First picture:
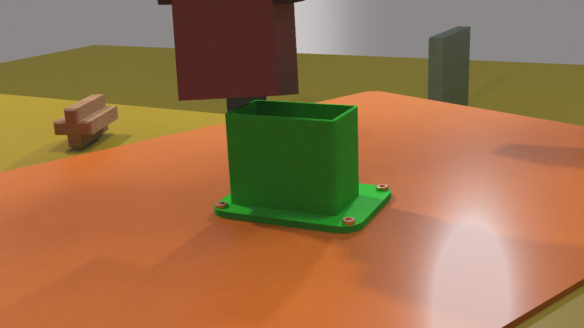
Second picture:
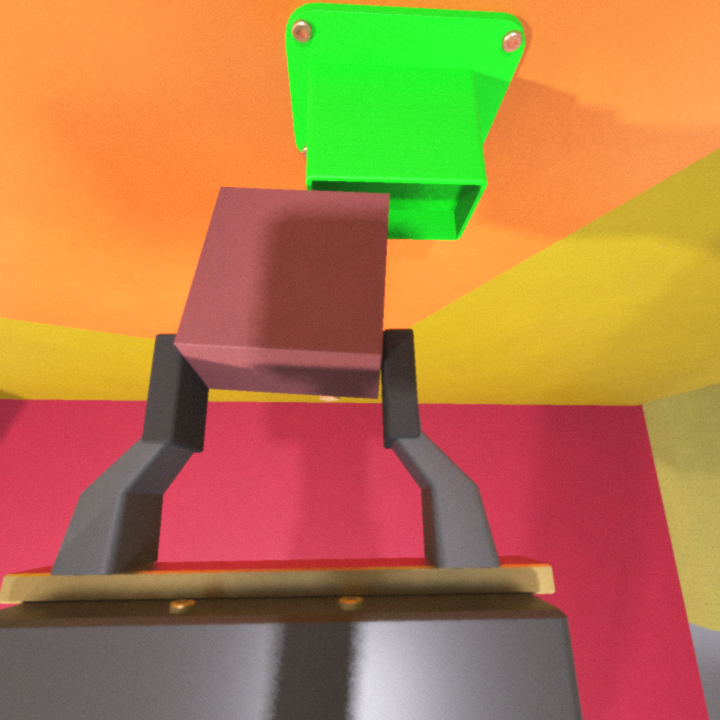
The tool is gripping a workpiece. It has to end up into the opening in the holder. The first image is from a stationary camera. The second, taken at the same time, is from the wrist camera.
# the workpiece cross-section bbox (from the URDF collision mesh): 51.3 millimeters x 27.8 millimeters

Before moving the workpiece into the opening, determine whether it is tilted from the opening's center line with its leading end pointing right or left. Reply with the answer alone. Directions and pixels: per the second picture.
Right
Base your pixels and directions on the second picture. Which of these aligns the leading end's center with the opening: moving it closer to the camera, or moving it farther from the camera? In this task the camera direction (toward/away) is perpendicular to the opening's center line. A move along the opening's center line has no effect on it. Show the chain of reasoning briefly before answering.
The second picture: leading end at [309, 223], opening at [391, 212]
The first picture: leading end at [239, 97], opening at [291, 109]
Let g be the gap along the axis, d the offset away from the second picture's camera, and s the offset to the right in the second picture
s ≈ -27.4 mm
In the second picture it looks 1.5 mm out along the axis: 0.81 g + 0.59 d + 0.06 s = 1.5
In the first picture it looks 6.9 mm out along the axis: 0.98 g - 0.2 d - 0.08 s = 6.9
Solving: g = 4.6 mm, d = -1.0 mm
=> Farther
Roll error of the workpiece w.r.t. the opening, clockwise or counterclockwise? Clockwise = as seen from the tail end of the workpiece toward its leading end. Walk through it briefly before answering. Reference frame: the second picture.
Across its leading end, its midline runs from [232, 220] to [387, 227]
Matched to the opening, that would run from [231, 216] to [386, 231]
So it's rolled about 4° counterclockwise
=> Counterclockwise
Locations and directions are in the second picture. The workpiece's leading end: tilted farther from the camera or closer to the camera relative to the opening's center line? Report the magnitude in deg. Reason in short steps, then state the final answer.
If it were straight, the workpiece would be seen about 55° from end-on
It's seen about 46° from end-on
Its tail end leans 55 - 46 = 9° closer to the camera, so its leading end points farther from the camera
=> Farther, 9°
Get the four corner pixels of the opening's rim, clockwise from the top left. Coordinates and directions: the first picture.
[227, 113], [256, 100], [354, 106], [331, 120]
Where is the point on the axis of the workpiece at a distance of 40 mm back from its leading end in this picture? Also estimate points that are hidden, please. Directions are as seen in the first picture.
[234, 13]
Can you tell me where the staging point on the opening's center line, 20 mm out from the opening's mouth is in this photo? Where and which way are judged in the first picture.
[289, 67]
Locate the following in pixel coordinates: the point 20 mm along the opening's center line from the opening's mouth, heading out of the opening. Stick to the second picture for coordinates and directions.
[394, 265]
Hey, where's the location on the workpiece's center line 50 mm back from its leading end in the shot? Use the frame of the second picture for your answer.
[288, 357]
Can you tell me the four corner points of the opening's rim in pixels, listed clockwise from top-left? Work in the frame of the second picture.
[311, 180], [482, 184], [456, 238], [314, 235]
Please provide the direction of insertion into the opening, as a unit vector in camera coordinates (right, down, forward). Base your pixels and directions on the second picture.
[-0.02, -0.96, 0.29]
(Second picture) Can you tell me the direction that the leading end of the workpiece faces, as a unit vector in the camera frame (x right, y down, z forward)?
[0.07, -0.89, 0.45]
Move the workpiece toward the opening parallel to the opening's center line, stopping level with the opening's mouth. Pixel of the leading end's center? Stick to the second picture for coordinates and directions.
[309, 211]
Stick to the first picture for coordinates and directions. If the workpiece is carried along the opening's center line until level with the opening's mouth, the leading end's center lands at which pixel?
[239, 106]
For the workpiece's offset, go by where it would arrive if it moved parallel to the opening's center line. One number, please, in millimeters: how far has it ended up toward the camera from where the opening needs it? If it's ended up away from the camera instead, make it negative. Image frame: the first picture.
-12.0 mm
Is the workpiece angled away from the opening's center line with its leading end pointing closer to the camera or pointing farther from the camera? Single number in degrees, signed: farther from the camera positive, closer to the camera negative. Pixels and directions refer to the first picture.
-11
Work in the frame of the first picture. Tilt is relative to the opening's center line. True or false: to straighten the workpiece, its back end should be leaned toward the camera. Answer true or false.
true
